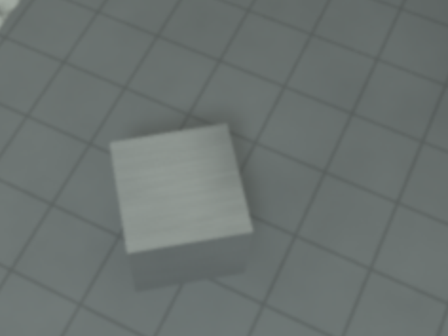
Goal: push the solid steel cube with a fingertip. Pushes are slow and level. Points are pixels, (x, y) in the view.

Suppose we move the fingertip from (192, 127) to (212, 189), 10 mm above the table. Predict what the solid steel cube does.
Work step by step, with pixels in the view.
In the view, it goes mostly down.
The center of mass is at (179, 210). Projected to the push's height, it's at (180, 224).
The push's line passes right of the center of mass.
Pushing down, right of the center of mass, turns it clockwise.
Answer: It slides, and turns clockwise by about 15° (seen from above).
